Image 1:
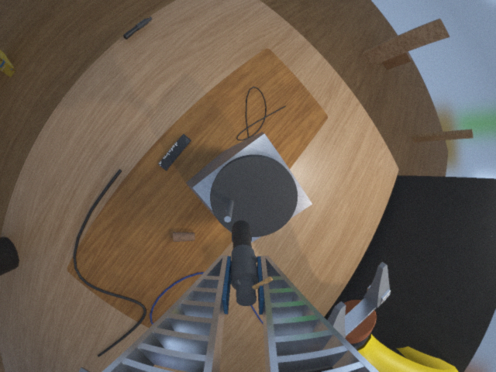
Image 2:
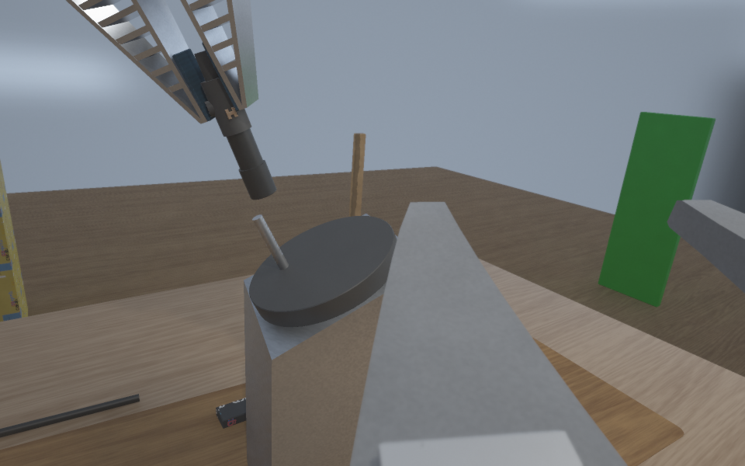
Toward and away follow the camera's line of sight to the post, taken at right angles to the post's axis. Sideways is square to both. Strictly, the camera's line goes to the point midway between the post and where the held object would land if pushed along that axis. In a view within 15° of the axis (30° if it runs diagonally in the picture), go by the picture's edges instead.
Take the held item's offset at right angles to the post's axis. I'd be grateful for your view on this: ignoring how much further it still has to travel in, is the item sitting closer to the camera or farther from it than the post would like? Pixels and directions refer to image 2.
closer

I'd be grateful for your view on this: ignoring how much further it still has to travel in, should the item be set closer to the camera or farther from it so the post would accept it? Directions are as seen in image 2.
farther

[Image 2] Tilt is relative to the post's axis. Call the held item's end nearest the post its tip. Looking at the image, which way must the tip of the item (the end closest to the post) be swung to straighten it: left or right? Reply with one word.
right

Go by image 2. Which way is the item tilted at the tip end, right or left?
Left

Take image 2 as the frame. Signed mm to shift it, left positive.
7.8 mm

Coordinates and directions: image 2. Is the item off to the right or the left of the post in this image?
The right

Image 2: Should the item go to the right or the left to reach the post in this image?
The left
